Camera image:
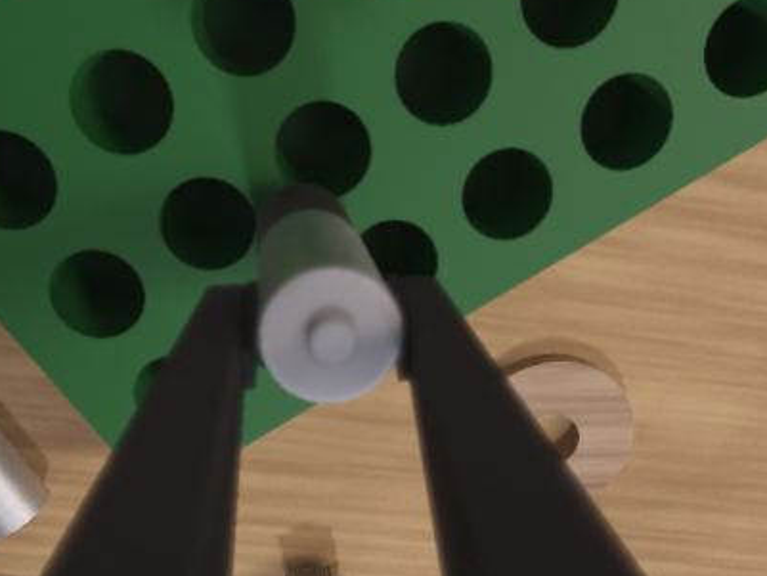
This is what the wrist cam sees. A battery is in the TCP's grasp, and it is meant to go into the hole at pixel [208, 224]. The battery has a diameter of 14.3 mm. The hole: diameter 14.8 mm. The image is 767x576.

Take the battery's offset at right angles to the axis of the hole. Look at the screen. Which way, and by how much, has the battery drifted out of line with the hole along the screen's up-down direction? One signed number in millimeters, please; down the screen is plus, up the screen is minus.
+0.6 mm
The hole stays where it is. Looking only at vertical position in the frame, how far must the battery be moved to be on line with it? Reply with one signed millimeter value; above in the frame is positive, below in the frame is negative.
+0.6 mm
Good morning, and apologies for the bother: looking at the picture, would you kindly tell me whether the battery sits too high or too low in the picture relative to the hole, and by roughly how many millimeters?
Too low, by 0.6 mm
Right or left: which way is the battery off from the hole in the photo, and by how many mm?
Right, 14.6 mm
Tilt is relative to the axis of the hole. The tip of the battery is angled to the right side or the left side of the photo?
It is angled to the left side.
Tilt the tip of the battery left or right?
Right
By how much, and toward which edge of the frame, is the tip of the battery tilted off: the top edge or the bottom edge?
2° toward the bottom edge
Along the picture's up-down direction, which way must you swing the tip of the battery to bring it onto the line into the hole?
Upward
